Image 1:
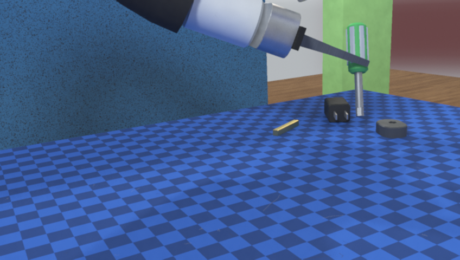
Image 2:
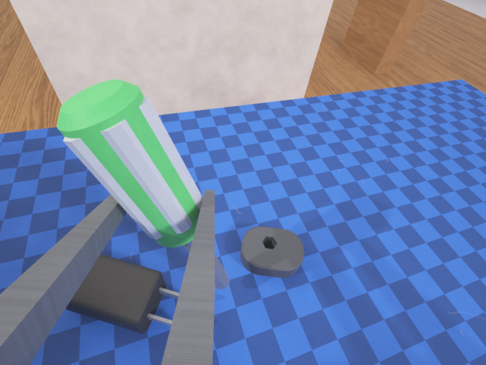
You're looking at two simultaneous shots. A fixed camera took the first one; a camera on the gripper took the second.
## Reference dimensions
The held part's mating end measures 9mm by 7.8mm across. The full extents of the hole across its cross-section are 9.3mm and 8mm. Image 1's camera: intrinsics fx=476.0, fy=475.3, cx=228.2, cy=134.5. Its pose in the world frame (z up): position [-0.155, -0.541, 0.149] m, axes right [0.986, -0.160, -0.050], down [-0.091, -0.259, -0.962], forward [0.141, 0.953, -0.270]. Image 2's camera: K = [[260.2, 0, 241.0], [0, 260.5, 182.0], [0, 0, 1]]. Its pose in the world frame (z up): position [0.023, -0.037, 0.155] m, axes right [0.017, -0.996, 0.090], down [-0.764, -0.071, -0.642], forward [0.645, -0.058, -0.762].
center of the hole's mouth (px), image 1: x=392, y=122
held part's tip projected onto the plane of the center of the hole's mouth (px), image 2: x=222, y=283
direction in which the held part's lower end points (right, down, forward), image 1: [0.01, 1.00, -0.09]

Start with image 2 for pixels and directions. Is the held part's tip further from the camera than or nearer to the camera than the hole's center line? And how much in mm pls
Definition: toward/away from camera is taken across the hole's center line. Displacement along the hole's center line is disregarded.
nearer, 31.9 mm

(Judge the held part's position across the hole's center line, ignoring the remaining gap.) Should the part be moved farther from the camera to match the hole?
Yes
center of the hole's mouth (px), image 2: x=269, y=242
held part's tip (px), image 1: x=359, y=116
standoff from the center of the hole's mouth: 2.6 mm
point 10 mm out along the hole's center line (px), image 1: x=393, y=113
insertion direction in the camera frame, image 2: [-0.09, 0.64, 0.76]
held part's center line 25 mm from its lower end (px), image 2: x=206, y=258

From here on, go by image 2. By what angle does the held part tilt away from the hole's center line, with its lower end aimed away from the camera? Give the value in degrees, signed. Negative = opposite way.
0
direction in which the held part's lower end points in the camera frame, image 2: [0.26, 0.69, 0.67]
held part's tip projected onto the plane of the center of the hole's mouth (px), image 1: x=359, y=118

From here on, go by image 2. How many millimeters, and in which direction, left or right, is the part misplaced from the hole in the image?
20.1 mm, left

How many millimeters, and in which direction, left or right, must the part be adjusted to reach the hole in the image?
20.1 mm, right
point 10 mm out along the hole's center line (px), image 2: x=272, y=234
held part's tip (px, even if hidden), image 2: x=222, y=282

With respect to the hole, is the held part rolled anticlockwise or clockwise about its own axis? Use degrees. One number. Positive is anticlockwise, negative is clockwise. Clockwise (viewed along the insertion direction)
3

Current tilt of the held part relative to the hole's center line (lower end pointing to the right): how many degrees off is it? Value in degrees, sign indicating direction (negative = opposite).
21

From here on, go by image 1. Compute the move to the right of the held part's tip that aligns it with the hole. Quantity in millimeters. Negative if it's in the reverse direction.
35.4

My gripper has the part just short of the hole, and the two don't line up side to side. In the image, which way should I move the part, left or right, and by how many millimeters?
Right, 35.4 mm
